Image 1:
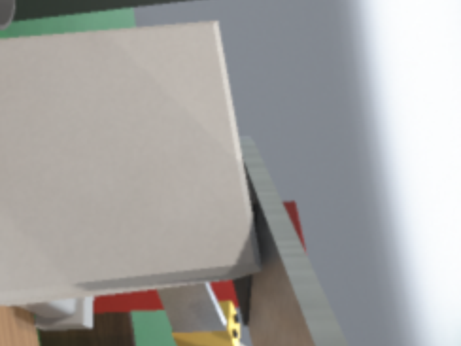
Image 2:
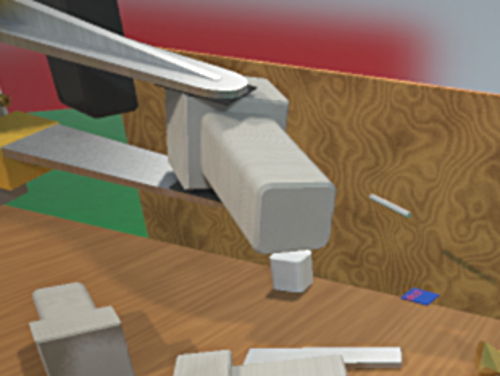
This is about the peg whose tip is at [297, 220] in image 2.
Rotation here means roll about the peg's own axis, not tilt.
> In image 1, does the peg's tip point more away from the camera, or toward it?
away
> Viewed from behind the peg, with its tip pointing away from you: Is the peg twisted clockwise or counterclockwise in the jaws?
counterclockwise
